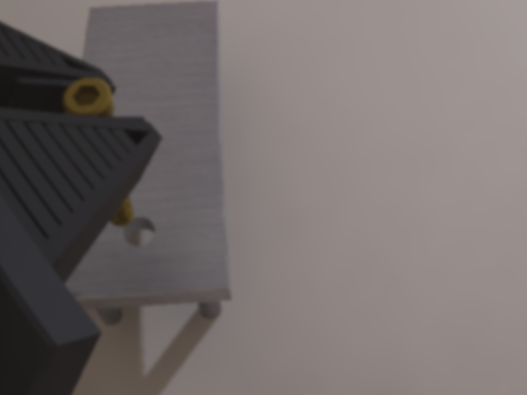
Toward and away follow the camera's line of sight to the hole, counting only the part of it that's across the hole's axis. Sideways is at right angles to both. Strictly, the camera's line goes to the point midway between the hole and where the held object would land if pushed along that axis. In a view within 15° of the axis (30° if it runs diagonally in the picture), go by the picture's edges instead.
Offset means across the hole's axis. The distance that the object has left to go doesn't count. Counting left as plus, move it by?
-2.2 mm
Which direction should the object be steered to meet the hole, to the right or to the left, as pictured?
It should be steered to the right.
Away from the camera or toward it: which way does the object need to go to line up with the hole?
away
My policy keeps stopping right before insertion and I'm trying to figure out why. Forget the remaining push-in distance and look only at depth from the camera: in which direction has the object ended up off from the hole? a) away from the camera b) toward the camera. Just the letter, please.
b
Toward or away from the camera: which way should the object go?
Away from the camera
